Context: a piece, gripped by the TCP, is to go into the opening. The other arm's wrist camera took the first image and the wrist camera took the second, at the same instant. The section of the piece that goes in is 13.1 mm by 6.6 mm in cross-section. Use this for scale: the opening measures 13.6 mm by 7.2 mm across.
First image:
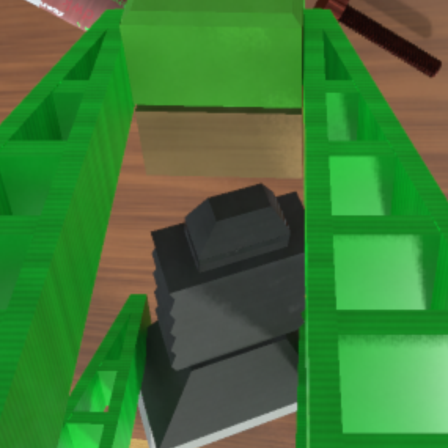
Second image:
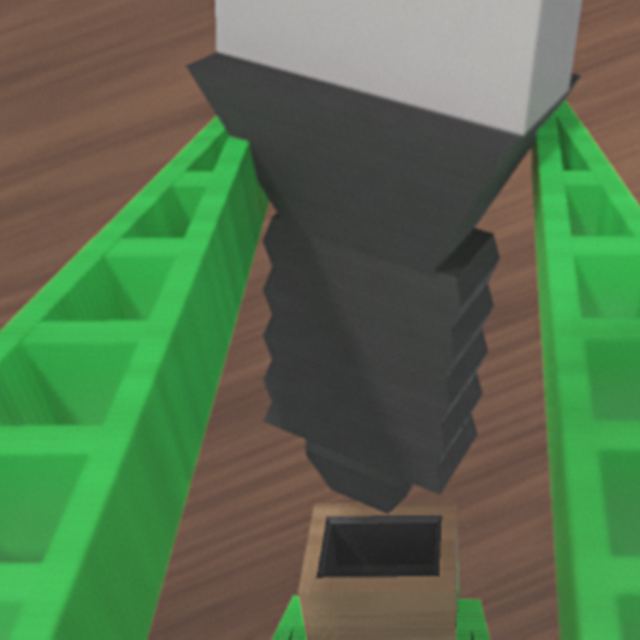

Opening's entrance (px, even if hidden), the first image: (228, 139)
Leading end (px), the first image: (239, 201)
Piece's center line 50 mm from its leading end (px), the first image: (226, 357)
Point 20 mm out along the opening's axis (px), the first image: (236, 238)
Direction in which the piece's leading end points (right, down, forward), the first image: [0.10, -0.68, -0.72]
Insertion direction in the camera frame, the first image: [0.00, -0.76, -0.65]
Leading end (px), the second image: (367, 490)
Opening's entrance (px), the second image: (381, 545)
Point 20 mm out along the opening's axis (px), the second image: (370, 437)
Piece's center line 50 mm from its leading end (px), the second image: (391, 105)
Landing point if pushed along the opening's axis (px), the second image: (373, 549)
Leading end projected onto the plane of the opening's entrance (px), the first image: (235, 143)
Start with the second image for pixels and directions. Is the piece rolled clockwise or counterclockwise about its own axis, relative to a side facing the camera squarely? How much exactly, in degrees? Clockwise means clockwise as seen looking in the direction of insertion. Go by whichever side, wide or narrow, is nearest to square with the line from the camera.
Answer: Clockwise, 27°
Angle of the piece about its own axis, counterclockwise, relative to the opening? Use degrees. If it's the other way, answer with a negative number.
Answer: -24
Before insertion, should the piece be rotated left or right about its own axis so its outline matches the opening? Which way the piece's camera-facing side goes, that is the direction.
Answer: Right
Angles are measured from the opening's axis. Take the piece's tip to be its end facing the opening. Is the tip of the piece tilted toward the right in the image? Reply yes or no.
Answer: no
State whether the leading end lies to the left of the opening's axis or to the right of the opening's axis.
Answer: Left
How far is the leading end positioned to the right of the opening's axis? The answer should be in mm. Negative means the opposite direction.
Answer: -1.0
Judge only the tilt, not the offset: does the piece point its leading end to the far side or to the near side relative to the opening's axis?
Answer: Near side
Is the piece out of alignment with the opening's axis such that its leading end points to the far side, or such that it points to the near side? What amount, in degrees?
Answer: Near side, 5°
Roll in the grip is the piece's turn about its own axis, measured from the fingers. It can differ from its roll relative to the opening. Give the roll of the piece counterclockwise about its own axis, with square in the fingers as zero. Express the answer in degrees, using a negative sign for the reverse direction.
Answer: -23
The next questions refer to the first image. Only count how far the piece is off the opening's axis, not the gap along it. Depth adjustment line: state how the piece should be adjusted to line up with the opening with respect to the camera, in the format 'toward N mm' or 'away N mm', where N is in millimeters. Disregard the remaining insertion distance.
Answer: away 0.6 mm
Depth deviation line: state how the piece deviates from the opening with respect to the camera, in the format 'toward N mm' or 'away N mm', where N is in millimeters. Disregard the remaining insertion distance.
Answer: toward 0.6 mm
